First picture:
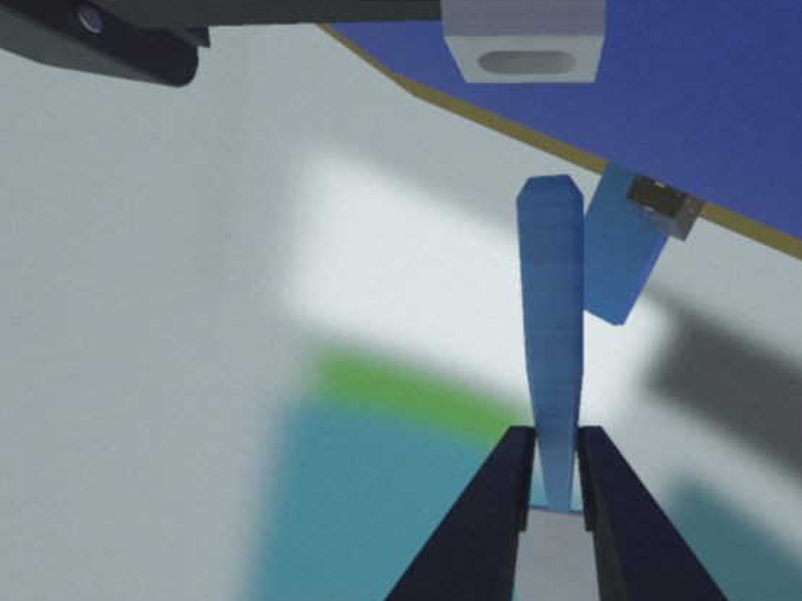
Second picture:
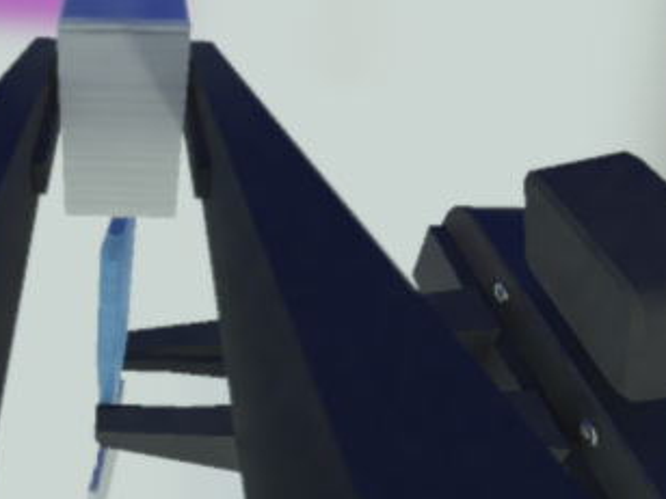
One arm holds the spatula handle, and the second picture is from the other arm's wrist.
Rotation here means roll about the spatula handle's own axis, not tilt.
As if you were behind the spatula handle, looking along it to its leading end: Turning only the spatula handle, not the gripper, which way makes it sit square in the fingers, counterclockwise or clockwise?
clockwise
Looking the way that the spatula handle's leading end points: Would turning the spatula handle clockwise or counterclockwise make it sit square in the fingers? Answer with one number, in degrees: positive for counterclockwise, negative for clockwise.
-14
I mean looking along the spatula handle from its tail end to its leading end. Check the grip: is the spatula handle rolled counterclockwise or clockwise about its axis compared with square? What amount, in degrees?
counterclockwise, 14°
